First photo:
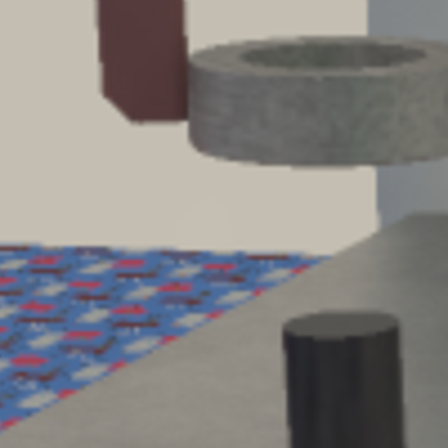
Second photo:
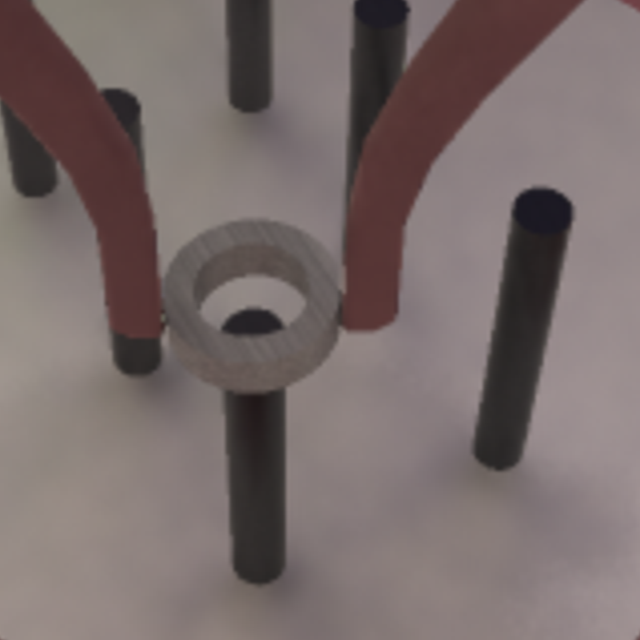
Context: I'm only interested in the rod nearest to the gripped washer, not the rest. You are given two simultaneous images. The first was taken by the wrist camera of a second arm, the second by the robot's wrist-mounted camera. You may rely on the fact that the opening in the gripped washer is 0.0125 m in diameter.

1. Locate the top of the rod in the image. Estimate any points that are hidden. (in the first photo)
[341, 323]
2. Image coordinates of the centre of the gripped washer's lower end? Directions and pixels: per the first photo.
[334, 142]
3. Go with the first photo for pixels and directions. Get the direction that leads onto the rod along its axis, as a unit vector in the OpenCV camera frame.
[0.06, 0.98, 0.20]
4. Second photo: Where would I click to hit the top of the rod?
[253, 334]
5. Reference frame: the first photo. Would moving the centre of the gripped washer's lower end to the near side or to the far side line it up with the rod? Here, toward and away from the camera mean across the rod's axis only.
near side
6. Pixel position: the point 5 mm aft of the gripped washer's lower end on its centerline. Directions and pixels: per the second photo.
[251, 293]
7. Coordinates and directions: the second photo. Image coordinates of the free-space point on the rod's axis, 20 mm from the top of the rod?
[251, 227]
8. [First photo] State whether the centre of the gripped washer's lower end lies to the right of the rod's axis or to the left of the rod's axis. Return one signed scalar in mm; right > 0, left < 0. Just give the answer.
0.2
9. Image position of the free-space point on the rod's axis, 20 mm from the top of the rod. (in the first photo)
[324, 20]
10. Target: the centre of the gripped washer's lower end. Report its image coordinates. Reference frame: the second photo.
[254, 321]
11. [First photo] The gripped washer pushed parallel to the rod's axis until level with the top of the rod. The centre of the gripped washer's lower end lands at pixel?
[342, 303]
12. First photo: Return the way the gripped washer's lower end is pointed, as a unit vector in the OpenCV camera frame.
[0.02, 0.98, 0.21]
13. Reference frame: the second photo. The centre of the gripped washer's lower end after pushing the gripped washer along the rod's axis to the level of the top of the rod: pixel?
[255, 377]
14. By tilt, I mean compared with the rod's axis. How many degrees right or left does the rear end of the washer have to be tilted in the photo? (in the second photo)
2° right.
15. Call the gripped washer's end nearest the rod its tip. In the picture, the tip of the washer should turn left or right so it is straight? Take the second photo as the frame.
left
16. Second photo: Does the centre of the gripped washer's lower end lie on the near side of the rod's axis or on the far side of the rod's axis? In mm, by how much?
6.0 mm to the near side
